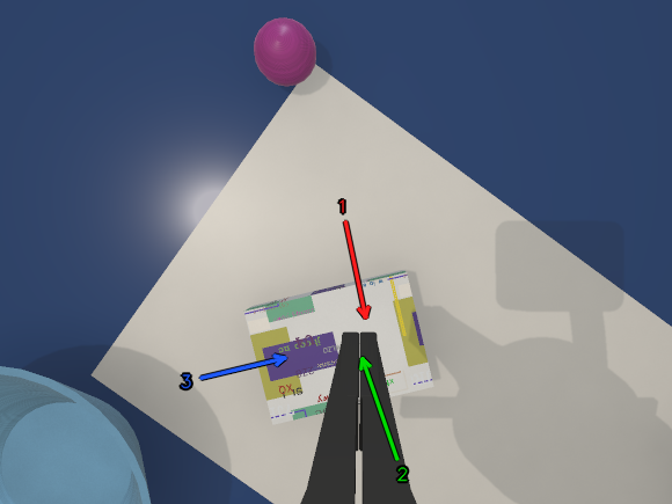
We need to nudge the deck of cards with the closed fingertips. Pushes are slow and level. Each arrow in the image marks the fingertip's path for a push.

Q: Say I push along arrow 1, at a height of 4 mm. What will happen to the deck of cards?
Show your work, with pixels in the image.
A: The push goes from (345, 222) to (365, 317).
In the image, it goes mostly down.
The center of mass is at (340, 344).
The push's line passes right of the center of mass.
Pushing down, right of the center of mass, turns it clockwise.
Answer: It slides, and turns clockwise by about 25° (seen from above).
